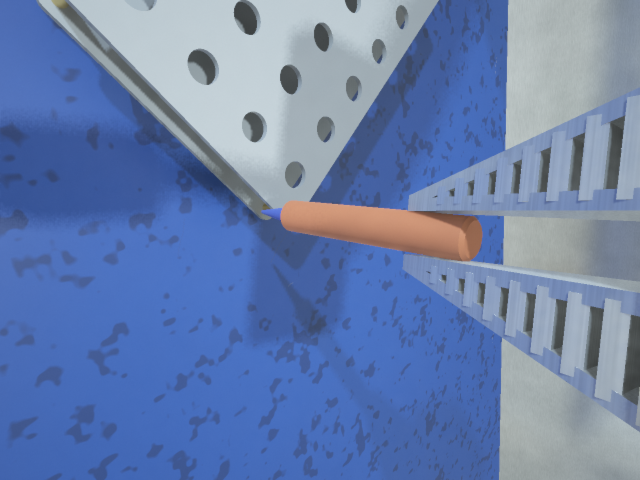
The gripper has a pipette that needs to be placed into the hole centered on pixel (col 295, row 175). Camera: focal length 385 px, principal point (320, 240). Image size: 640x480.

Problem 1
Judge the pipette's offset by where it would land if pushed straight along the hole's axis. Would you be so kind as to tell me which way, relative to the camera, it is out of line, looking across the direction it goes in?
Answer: Toward the camera
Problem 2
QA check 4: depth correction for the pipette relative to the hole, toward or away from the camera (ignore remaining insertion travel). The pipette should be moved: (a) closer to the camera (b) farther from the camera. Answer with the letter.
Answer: b
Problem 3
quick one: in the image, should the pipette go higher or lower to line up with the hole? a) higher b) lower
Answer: a
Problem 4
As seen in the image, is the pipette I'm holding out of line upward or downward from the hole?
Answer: downward
